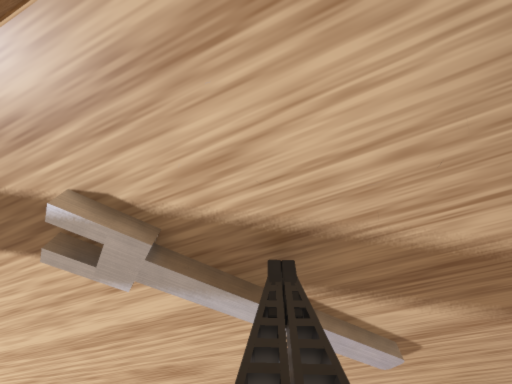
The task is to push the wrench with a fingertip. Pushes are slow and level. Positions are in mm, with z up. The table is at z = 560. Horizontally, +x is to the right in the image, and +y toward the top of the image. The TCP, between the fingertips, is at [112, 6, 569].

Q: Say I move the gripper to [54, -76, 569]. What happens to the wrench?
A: It slides, and turns counterclockwise by about 25° (seen from above).

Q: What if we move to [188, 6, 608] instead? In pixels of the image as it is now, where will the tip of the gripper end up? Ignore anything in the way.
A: [450, 337]

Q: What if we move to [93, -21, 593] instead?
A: [248, 328]

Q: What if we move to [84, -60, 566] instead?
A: [239, 317]

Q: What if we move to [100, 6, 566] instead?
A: [261, 261]
